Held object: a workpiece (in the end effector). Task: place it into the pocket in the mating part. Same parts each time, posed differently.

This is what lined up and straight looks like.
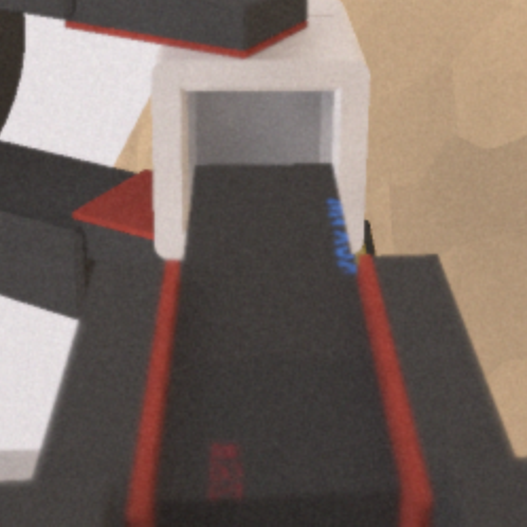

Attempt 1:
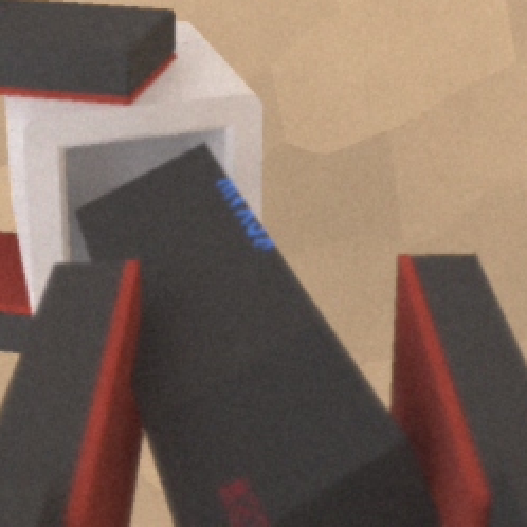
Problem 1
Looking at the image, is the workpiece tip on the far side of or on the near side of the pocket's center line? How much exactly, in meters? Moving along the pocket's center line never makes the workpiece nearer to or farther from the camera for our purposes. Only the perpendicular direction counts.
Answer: 0.003 m to the near side
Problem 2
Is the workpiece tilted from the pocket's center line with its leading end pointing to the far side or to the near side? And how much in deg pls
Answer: 0°
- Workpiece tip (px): (168, 229)

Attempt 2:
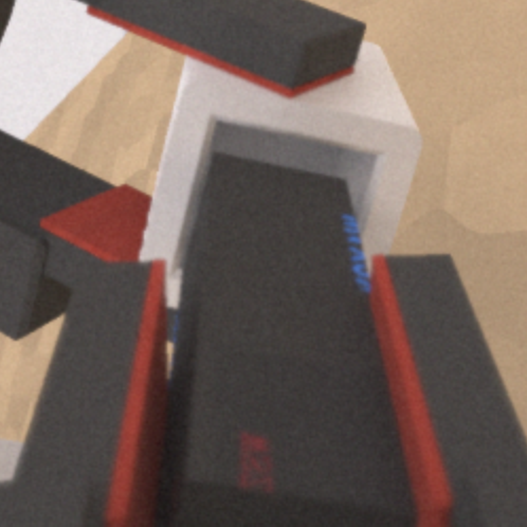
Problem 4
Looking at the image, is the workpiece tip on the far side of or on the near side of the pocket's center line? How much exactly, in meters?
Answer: 0.001 m to the far side
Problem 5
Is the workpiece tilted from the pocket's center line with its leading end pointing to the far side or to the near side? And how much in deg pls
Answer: 0°
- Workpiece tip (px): (263, 226)

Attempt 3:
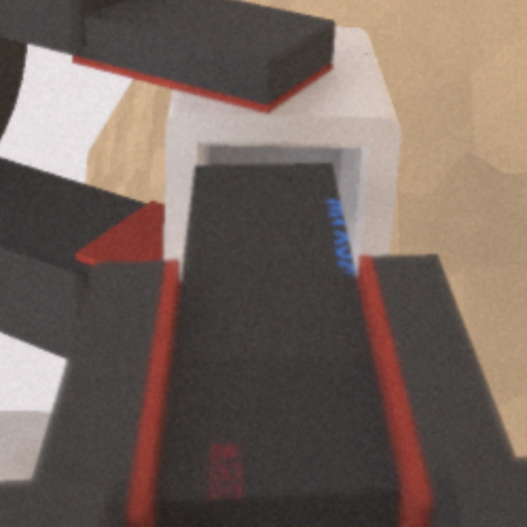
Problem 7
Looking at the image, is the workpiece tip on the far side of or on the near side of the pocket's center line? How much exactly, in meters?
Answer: 0.004 m to the near side
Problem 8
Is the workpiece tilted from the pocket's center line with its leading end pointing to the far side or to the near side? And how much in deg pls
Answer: 3° to the far side
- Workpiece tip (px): (263, 226)

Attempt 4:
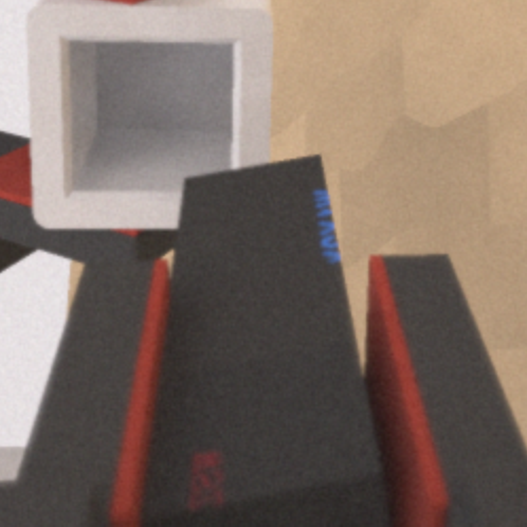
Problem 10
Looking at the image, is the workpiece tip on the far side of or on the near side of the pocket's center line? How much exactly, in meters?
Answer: 0.009 m to the far side
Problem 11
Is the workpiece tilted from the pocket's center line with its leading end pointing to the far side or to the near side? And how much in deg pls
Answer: 0°
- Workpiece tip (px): (264, 227)

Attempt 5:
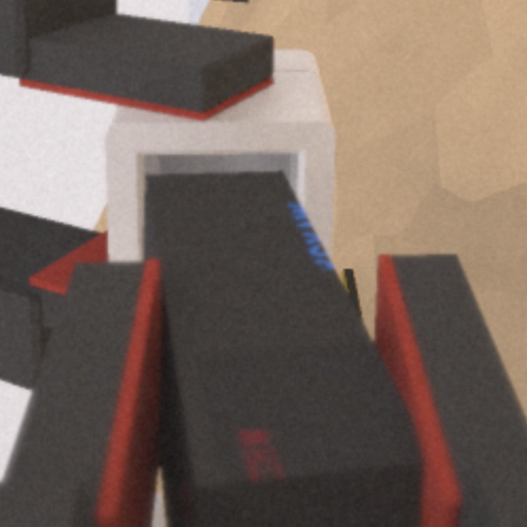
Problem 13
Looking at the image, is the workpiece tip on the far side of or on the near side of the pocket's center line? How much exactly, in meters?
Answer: 0.005 m to the near side
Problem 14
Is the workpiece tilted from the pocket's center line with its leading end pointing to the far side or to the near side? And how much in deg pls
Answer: 1° to the far side
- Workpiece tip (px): (212, 236)

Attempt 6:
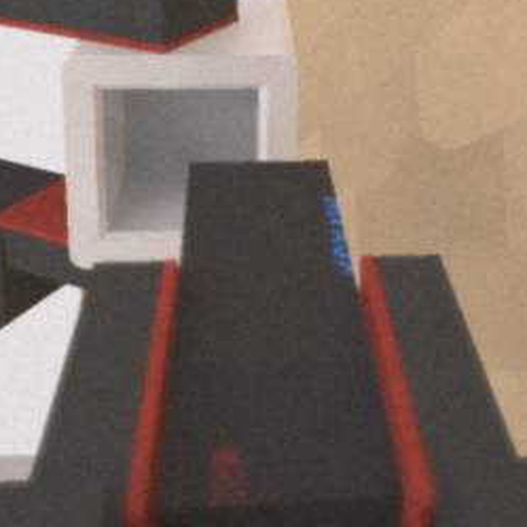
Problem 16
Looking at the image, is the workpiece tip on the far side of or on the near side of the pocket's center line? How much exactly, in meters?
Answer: 0.002 m to the far side
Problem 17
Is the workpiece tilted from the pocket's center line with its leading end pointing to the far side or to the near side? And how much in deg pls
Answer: 1° to the near side
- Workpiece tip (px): (258, 223)

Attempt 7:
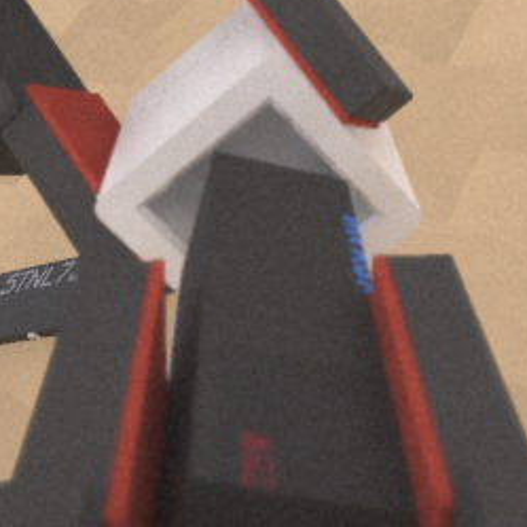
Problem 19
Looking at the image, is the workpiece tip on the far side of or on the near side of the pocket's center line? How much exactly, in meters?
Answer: 0.000 m
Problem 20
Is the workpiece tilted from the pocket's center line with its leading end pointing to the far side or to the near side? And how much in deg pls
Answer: 0°
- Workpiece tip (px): (263, 226)
